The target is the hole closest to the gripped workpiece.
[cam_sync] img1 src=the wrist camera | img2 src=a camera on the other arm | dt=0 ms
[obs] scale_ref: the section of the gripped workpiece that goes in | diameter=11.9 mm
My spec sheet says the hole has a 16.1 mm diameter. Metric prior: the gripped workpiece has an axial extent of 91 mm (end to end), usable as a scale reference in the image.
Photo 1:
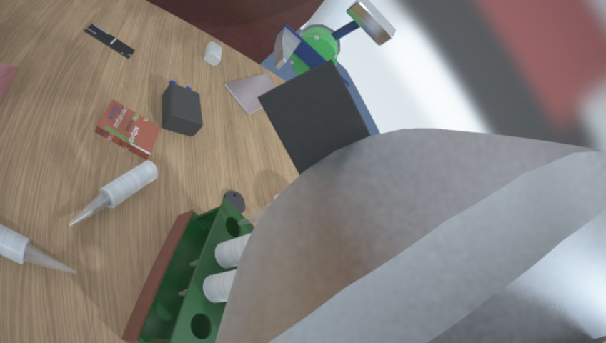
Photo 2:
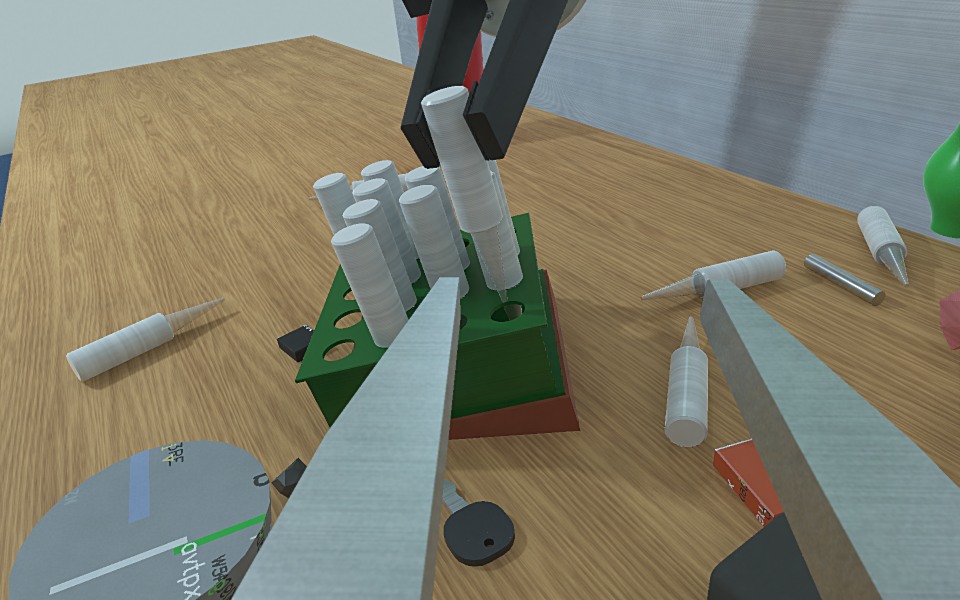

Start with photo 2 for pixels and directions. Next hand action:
It's lined up and straight, so slide it straight in.
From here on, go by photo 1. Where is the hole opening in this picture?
(233, 226)
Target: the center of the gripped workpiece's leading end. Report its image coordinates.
(239, 223)
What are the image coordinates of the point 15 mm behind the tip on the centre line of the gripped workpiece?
(254, 217)
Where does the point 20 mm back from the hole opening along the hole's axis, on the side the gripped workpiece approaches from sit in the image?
(253, 219)
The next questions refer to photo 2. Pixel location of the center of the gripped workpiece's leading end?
(505, 300)
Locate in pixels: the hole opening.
(507, 311)
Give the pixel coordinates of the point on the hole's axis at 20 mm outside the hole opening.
(495, 272)
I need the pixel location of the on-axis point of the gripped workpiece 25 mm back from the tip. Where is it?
(490, 250)
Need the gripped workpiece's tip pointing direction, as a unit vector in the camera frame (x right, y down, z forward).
[0.26, 0.82, 0.50]
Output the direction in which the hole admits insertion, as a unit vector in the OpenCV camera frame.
[0.26, 0.82, 0.50]
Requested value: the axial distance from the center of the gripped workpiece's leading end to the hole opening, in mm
6.0 mm
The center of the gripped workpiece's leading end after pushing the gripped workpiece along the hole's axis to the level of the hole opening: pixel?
(508, 312)
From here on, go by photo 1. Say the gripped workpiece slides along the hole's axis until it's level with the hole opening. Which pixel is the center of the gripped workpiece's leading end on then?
(233, 225)
